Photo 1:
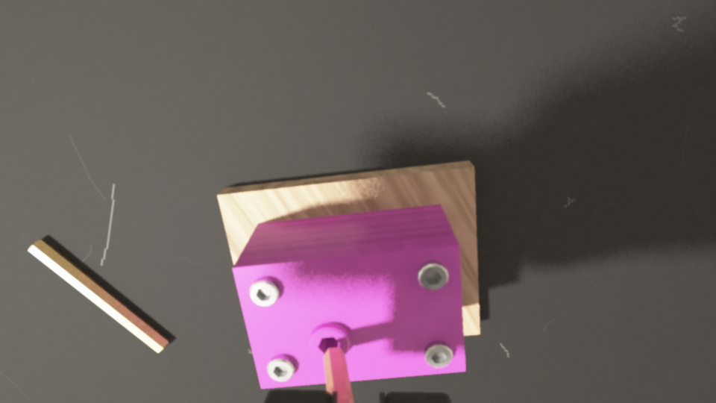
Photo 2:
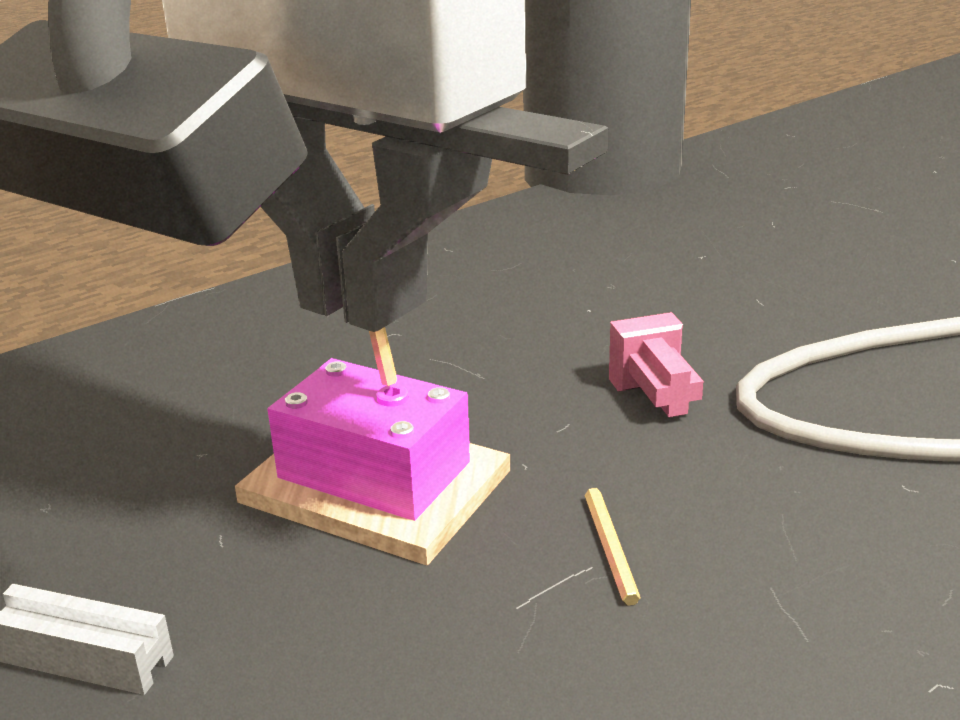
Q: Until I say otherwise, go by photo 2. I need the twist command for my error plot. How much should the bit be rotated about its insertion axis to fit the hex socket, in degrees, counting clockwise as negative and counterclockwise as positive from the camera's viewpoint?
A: 8°
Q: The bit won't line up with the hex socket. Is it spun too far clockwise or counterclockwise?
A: It's spun 8° too far clockwise.
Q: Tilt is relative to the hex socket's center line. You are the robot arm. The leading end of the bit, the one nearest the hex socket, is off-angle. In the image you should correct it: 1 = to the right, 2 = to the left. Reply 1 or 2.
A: 2
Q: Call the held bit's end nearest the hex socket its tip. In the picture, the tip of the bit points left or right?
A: right
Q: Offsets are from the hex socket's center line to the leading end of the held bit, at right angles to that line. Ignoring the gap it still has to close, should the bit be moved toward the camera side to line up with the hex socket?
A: Yes
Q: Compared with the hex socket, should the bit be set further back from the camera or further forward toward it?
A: Further forward
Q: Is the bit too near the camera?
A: No
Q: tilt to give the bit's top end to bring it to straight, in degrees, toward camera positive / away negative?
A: +4°
